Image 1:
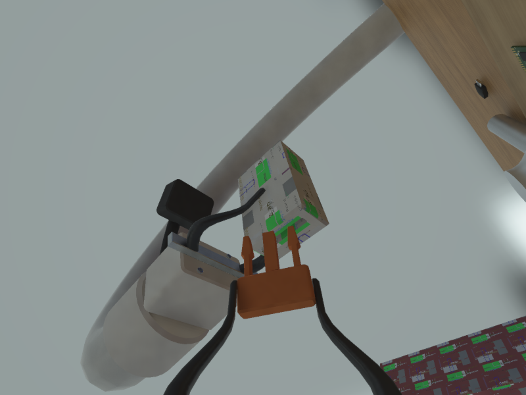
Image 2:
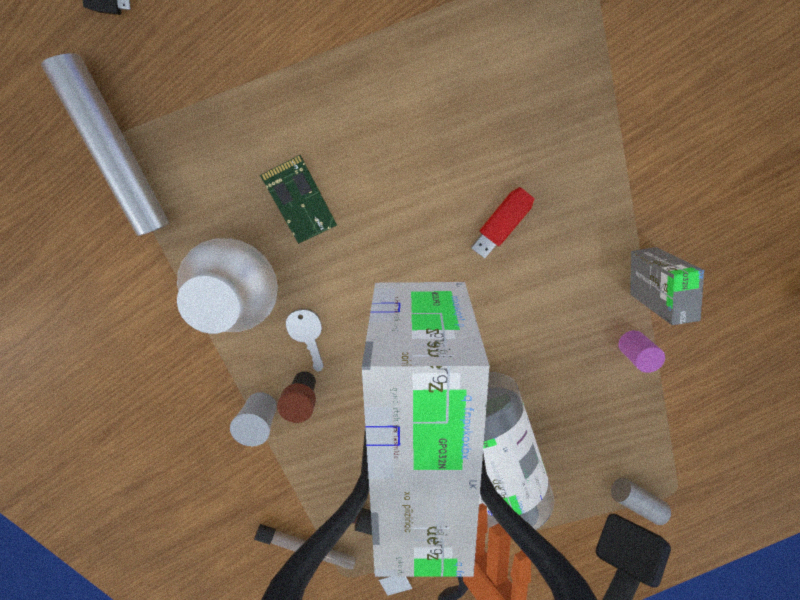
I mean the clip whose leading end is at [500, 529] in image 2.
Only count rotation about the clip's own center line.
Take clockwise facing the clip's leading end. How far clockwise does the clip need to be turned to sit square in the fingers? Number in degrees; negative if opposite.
-14
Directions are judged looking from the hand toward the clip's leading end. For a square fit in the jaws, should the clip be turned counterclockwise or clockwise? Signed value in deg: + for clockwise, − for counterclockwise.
14
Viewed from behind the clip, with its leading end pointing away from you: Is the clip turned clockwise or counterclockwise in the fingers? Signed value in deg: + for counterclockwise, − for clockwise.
14
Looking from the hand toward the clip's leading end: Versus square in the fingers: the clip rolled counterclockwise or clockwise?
counterclockwise
